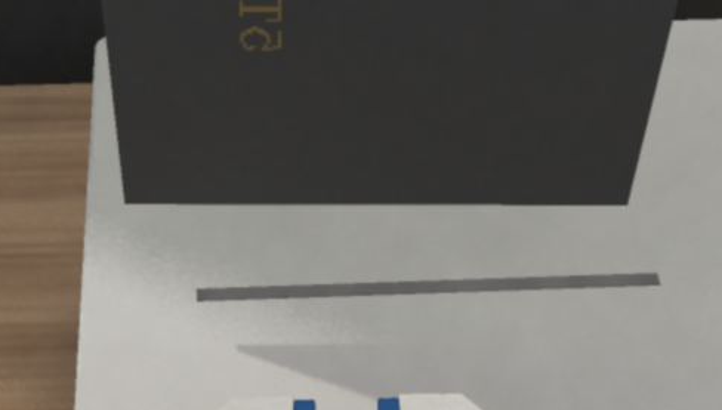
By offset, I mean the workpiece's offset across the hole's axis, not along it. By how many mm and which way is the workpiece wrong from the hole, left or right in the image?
6.8 mm left
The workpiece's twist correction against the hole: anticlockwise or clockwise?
The twist correction is anticlockwise.
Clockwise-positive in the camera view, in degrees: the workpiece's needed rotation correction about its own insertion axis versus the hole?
-2.8°
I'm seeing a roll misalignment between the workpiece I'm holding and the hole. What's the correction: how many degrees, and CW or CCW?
2.8° CCW
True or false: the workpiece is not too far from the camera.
True
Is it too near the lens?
Yes
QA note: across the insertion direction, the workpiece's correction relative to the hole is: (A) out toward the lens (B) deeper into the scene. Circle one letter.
B
